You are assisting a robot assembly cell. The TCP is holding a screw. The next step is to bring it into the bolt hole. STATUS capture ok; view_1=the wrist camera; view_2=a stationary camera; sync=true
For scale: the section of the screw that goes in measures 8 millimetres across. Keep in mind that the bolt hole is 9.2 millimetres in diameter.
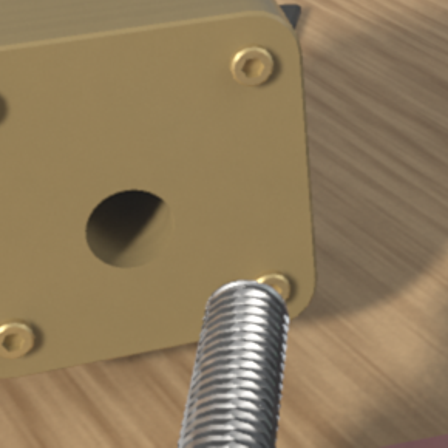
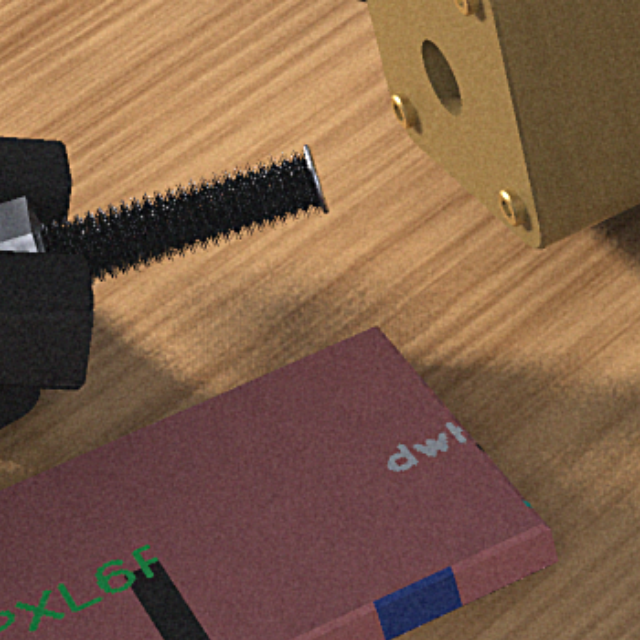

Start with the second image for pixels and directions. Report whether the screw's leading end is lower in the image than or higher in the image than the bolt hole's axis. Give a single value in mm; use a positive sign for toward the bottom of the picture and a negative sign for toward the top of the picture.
4.4
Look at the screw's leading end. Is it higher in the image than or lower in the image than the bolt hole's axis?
Lower
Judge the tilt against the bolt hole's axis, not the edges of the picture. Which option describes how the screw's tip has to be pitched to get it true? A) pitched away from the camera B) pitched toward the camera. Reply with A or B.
A
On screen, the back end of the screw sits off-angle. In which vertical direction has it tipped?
Up
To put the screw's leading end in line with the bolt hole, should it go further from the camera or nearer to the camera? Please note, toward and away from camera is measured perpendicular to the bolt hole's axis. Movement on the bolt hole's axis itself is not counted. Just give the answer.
Further
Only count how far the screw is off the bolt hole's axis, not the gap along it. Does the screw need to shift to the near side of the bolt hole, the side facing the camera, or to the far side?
far
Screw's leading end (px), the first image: (247,313)
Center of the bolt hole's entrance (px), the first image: (130,229)
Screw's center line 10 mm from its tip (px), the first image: (237,382)
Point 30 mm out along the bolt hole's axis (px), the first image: (172,400)
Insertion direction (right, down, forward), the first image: [-0.28, -0.36, 0.89]
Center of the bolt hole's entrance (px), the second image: (441,78)
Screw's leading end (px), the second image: (319,178)
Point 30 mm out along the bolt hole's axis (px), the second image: (201,186)
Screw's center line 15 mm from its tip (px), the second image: (185,219)
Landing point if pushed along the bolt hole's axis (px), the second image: (476,107)
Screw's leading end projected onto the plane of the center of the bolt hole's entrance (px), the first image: (211,213)
